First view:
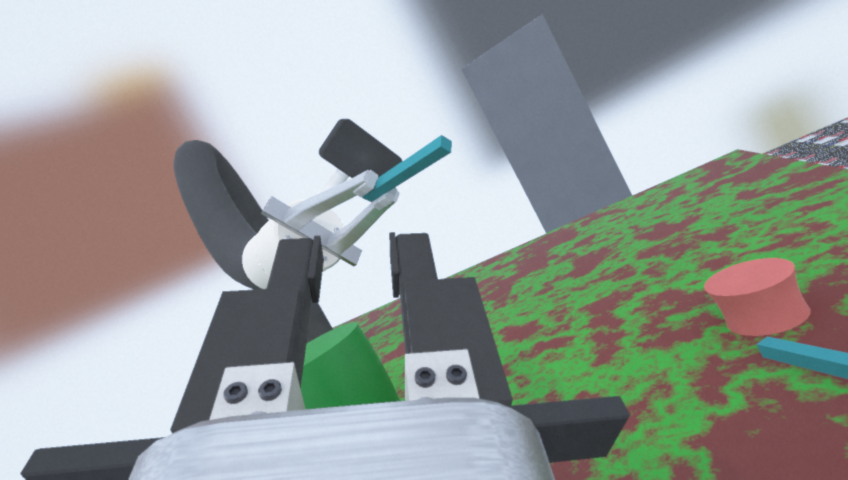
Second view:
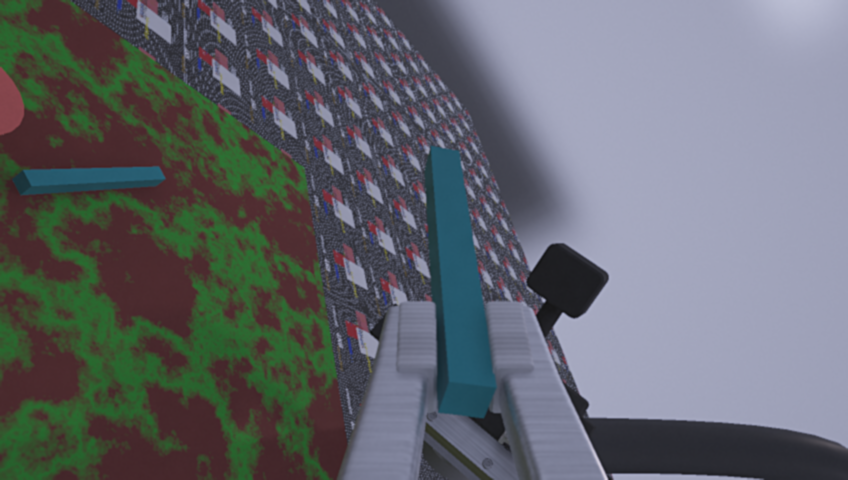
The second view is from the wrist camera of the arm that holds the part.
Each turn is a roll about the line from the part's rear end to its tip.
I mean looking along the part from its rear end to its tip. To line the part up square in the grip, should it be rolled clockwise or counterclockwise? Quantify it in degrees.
counterclockwise, 12 degrees
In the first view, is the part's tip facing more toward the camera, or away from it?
toward
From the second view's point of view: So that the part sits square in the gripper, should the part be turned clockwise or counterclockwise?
counterclockwise
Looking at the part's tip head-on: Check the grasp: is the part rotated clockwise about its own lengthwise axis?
no
